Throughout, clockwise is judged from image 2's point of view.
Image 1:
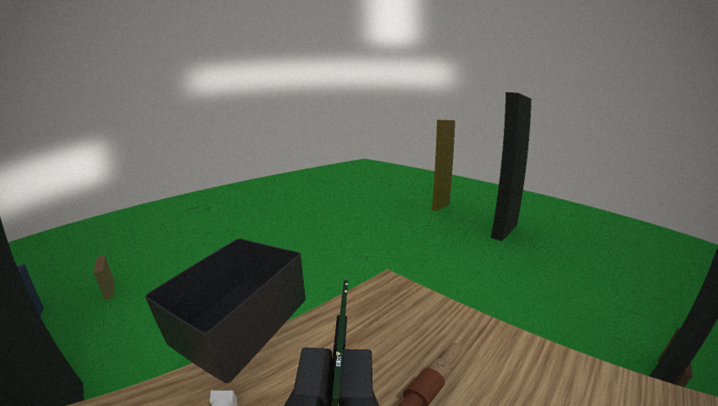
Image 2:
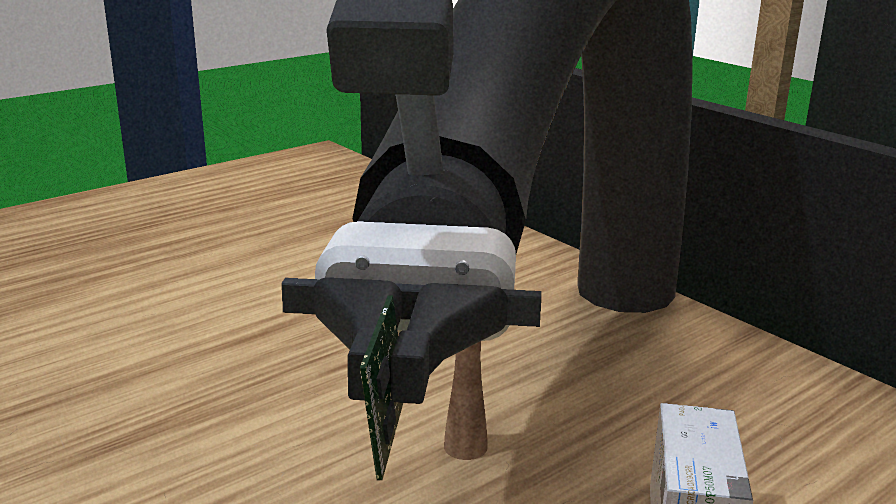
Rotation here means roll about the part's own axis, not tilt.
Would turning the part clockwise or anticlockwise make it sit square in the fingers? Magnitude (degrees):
Clockwise, 7.0 degrees
